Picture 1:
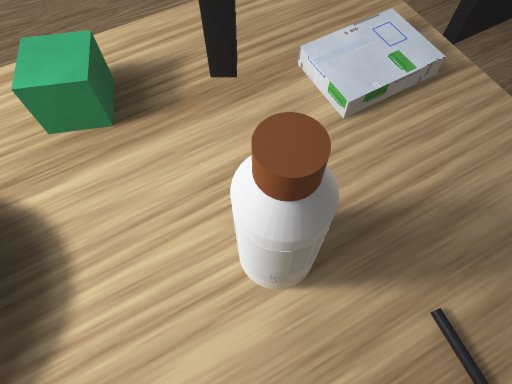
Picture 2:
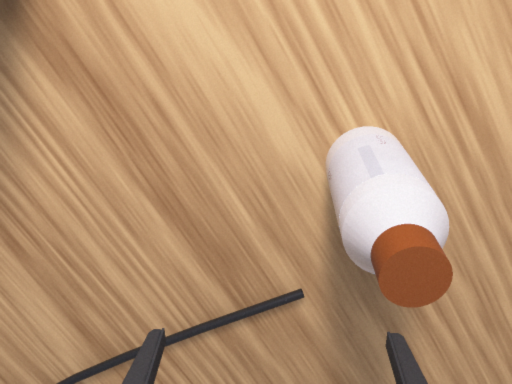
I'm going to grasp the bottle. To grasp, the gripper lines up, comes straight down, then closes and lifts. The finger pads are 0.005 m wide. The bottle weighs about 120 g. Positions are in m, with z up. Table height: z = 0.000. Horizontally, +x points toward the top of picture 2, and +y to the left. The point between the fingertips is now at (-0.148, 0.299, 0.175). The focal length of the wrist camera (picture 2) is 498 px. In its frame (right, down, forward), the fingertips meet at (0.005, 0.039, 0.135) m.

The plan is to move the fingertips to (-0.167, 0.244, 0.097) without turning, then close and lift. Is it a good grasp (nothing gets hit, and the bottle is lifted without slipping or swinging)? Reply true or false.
true

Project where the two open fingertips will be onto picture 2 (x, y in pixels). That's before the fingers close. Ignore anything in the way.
(334, 252) and (476, 253)
